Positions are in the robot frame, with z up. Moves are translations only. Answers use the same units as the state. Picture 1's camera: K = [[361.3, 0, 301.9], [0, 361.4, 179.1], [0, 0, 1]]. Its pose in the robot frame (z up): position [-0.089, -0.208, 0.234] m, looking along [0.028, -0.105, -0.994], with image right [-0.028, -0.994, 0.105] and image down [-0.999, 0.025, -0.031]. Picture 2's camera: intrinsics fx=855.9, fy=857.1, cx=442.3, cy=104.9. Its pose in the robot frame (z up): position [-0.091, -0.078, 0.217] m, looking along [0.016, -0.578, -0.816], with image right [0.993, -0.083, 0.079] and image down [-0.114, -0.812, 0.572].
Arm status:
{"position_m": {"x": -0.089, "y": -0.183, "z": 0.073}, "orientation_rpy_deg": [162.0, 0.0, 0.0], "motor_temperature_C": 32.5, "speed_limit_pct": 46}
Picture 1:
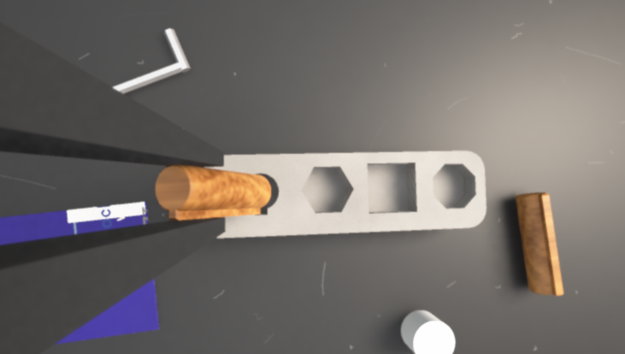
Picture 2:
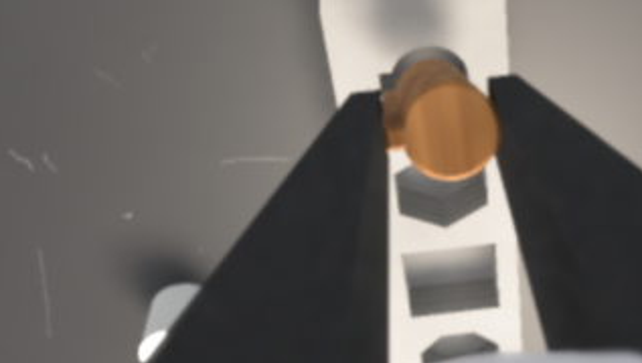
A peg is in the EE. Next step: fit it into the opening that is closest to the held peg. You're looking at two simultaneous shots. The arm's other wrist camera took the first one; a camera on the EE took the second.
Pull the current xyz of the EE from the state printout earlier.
{"x": -0.089, "y": -0.183, "z": 0.073}
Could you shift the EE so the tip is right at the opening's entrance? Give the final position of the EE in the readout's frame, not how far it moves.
{"x": -0.089, "y": -0.185, "z": 0.063}
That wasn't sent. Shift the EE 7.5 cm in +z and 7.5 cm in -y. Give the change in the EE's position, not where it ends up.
{"x": 0.000, "y": -0.075, "z": 0.075}
